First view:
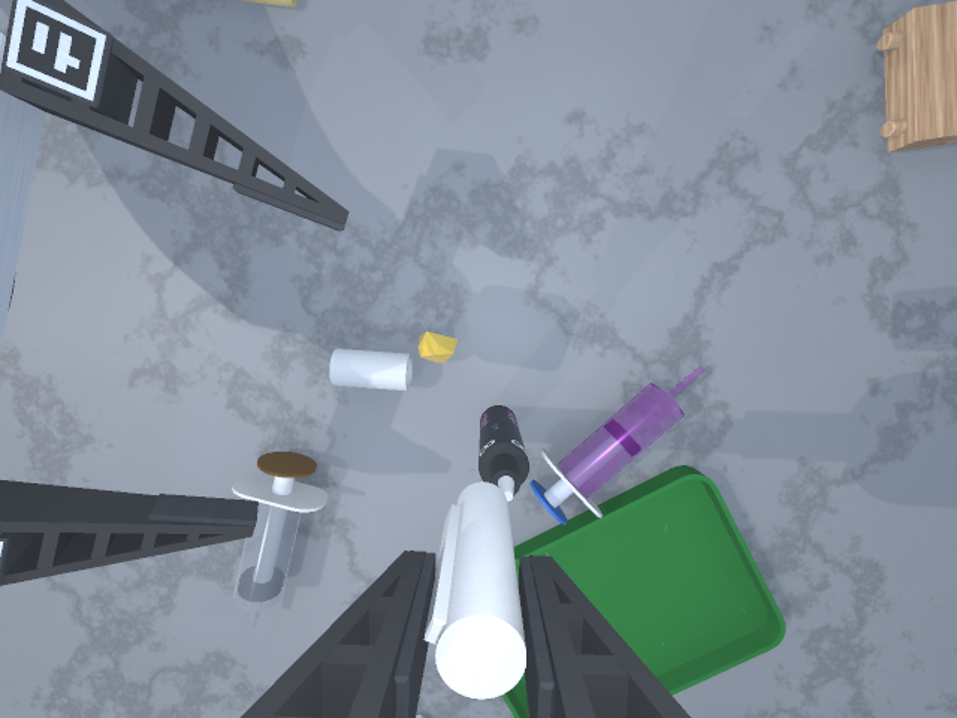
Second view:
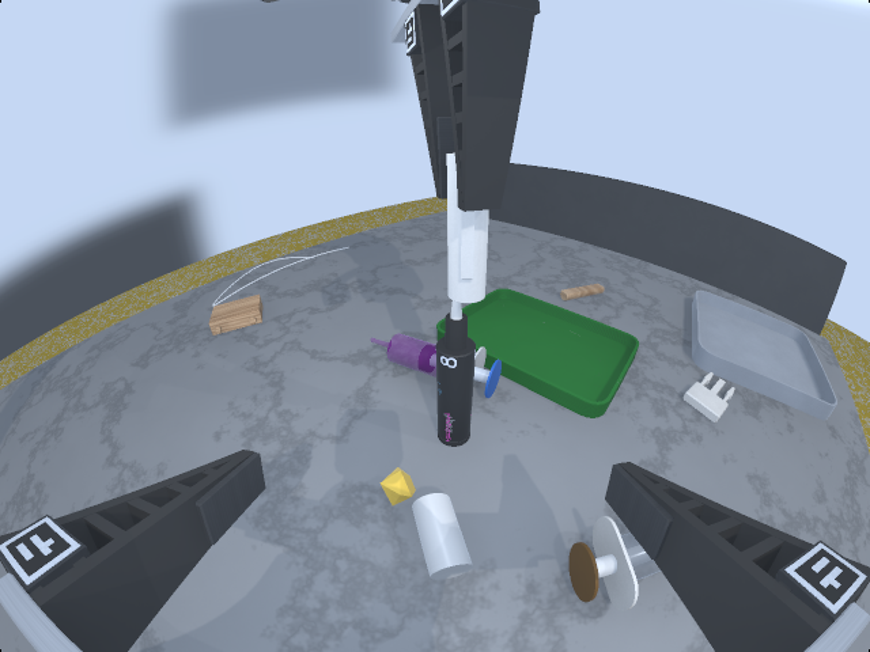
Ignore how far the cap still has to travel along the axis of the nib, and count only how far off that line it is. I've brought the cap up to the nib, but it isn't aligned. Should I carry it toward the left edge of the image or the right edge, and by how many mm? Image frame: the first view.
The right edge, 7.9 mm
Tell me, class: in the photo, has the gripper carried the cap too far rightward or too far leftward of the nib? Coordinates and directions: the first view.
It has carried it too far leftward.
